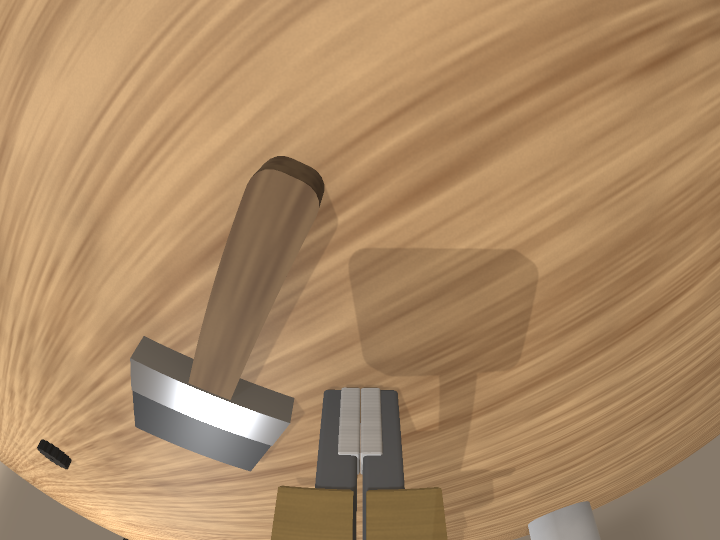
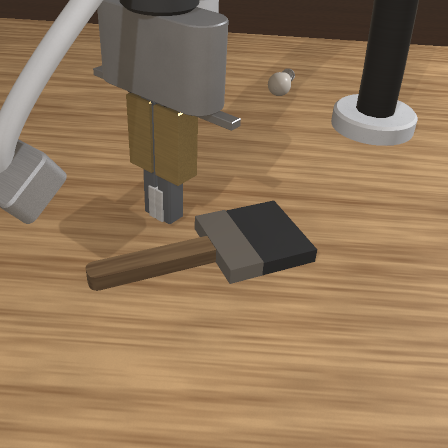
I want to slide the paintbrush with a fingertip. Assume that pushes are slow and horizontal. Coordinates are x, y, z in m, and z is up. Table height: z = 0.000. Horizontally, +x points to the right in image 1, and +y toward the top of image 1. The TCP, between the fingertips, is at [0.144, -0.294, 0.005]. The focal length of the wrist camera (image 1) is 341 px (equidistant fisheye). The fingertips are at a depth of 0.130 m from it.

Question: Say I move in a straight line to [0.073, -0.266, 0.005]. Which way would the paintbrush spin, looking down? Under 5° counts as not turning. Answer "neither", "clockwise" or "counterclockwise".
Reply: counterclockwise

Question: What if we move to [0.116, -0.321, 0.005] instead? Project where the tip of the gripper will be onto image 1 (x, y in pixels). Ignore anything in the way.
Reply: [301, 431]
